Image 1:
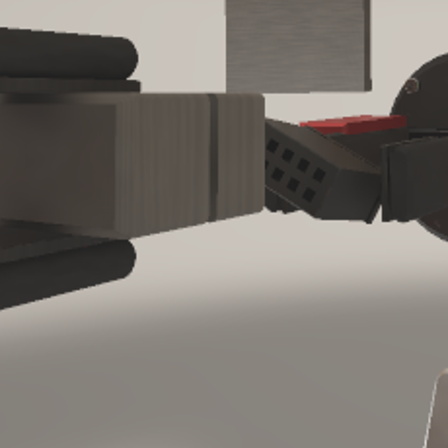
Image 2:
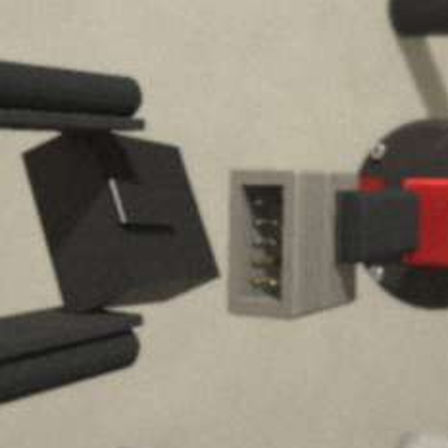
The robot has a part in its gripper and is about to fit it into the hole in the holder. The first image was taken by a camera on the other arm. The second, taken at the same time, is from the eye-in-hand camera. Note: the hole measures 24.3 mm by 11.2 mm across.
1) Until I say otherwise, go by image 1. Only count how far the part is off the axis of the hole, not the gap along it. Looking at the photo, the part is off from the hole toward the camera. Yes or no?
No
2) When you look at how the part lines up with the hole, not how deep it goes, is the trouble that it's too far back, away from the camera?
Yes
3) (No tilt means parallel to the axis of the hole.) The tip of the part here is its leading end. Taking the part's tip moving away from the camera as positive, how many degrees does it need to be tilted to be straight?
6°
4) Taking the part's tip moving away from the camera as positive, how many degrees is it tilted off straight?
-6°
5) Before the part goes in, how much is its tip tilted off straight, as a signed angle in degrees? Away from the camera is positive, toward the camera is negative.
-6°
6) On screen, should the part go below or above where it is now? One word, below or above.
above
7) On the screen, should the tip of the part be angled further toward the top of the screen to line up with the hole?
No
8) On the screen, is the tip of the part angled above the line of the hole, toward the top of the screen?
Yes
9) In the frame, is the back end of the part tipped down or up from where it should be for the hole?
down
